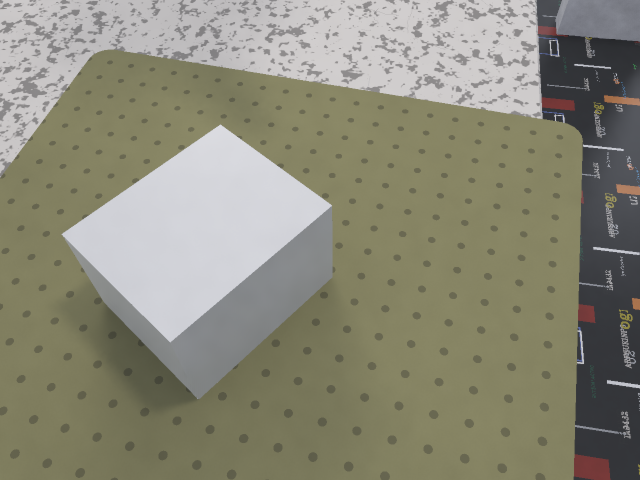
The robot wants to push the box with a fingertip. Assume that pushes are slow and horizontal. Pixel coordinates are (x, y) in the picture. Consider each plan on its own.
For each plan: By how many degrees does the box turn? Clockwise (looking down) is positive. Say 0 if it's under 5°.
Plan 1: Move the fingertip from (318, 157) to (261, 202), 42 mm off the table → 0
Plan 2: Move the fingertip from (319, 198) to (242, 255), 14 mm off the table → 0
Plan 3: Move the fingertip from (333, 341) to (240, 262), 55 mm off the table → 0
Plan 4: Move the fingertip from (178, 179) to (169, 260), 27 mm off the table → -19
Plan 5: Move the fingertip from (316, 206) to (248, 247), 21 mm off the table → 0
